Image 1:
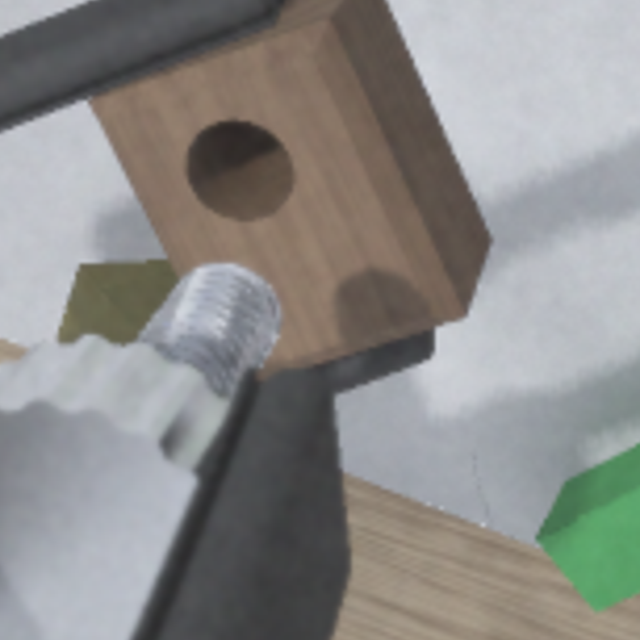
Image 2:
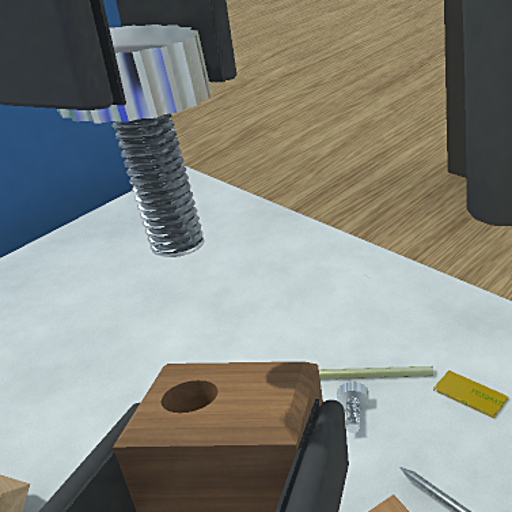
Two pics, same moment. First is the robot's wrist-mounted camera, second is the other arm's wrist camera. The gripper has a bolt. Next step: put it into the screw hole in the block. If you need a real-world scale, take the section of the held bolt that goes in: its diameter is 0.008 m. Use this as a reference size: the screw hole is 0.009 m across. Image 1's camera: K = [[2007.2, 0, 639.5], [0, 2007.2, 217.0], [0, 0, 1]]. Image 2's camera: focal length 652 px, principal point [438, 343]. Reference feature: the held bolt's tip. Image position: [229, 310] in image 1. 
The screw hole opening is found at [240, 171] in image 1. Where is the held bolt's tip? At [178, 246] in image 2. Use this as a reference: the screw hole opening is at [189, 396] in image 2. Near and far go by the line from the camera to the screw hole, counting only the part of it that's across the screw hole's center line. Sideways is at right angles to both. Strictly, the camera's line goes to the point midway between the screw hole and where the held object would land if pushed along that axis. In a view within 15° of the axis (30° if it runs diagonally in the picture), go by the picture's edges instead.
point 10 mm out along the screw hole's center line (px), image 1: [206, 222]
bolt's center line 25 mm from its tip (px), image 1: [95, 506]
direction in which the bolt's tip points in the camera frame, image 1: [0.13, -0.42, 0.90]
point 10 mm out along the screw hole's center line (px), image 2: [175, 344]
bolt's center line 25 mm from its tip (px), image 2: [128, 72]
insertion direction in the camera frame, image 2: [0.02, 0.85, 0.53]
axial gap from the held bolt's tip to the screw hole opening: 24.4 mm
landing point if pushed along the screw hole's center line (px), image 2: [210, 377]
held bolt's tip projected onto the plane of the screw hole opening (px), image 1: [307, 173]
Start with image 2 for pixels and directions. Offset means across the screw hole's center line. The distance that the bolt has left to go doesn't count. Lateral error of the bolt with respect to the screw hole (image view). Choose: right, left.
Right
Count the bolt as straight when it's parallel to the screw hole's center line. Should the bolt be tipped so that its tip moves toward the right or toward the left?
Its tip should move toward the left.
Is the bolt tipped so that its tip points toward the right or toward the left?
Its tip points toward the right.
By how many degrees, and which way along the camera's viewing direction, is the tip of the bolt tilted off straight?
2.8° away from the camera
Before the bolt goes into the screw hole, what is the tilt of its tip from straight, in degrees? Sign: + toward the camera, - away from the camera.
-2.8°
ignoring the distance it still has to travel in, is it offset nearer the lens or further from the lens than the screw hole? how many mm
further from the lens, 4.0 mm
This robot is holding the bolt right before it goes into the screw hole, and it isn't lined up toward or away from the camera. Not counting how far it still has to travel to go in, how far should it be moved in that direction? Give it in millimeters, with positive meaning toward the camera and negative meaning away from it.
+4.0 mm
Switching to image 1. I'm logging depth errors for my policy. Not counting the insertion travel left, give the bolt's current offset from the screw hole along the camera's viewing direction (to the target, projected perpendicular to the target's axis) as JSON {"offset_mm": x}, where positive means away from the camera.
{"offset_mm": -3.0}
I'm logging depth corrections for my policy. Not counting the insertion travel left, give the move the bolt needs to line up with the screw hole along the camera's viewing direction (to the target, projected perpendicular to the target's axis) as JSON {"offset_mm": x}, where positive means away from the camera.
{"offset_mm": 3.0}
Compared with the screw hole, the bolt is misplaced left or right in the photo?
Right
